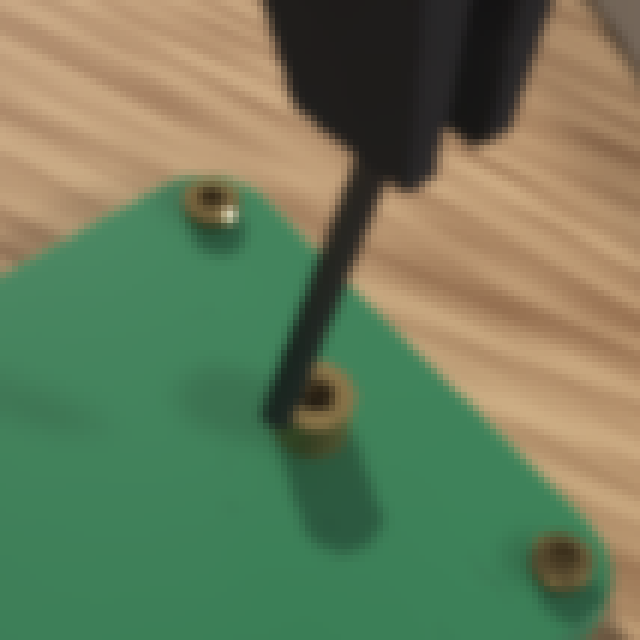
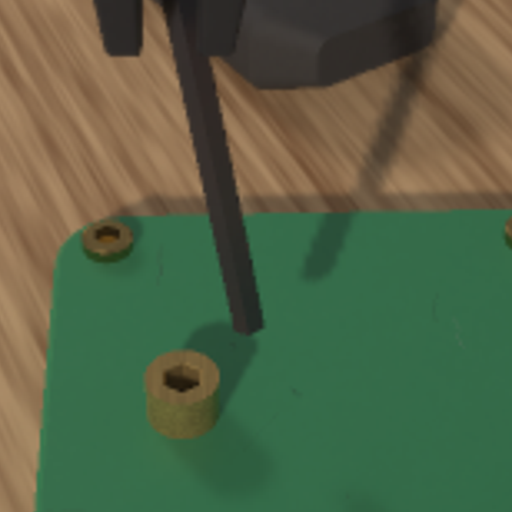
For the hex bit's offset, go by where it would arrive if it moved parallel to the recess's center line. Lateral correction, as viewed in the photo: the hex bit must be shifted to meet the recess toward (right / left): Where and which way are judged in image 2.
Left
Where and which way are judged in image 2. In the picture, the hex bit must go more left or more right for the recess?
More left
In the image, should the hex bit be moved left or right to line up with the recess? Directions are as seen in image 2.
Left
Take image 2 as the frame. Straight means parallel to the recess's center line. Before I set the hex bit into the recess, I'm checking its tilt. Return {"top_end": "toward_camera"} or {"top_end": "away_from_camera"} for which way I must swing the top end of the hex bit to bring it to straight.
{"top_end": "toward_camera"}
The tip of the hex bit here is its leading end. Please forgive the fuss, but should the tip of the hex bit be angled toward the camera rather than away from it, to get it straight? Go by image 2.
No
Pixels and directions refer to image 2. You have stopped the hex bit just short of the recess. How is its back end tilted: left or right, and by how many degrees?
Left, 9°
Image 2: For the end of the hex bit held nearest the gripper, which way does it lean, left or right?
left
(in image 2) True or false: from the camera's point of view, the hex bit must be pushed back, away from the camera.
False
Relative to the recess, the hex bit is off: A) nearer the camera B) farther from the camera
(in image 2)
B
